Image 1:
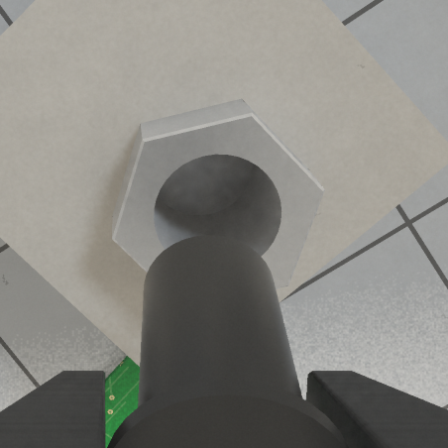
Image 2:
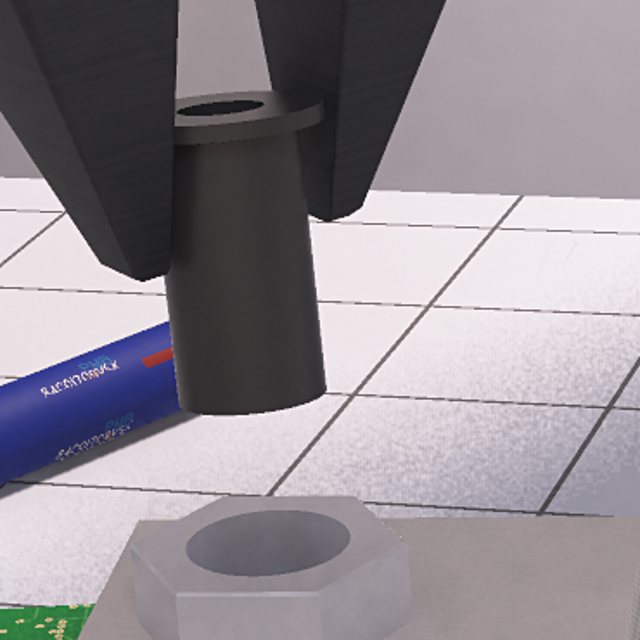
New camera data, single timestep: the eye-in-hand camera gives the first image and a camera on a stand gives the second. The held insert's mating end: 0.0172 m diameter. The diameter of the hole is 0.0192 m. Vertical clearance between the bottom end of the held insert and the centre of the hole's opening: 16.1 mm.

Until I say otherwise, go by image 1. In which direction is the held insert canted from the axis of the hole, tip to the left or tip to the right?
right

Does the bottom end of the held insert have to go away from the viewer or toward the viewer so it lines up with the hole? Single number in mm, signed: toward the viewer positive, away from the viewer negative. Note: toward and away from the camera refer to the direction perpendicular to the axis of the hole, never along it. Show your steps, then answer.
Image 1: tip at (208, 292), hole at (217, 215)
Image 2: tip at (253, 396), hole at (268, 542)
Let g be the gap along the axis, d the offset away from image 1's camera, and s the offset to the right in image 1
s ≈ -4.3 mm
In image 1 it looks 9.2 mm out along the axis: 0.37 g + 0.93 d + 0.05 s = 9.2
In image 2 it looks 17.0 mm out along the axis: 0.92 g + 0.25 d - 0.31 s = 17.0
Solving: g = 16.0 mm, d = 3.8 mm
So: 3.8

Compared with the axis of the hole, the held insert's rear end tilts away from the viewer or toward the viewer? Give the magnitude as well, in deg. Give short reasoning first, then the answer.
If it were straight, the held insert would be seen about 27° from end-on
It's seen about 33° from end-on
Its rear end leans 33 - 27 = 6° away from the viewer, so its tip points toward the viewer
So: away, 6°

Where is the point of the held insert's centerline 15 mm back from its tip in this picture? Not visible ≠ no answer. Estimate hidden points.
(215, 365)

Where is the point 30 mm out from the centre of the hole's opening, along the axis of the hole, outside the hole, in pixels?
(250, 309)

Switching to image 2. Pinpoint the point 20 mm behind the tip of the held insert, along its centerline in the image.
(233, 226)

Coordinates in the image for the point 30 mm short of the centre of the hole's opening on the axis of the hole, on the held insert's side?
(245, 299)

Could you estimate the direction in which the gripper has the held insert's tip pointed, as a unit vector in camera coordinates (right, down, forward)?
[0.08, 0.95, 0.30]

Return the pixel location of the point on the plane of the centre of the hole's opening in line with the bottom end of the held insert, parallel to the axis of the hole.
(264, 523)

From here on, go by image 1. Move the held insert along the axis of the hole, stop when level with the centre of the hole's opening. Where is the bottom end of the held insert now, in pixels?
(196, 244)
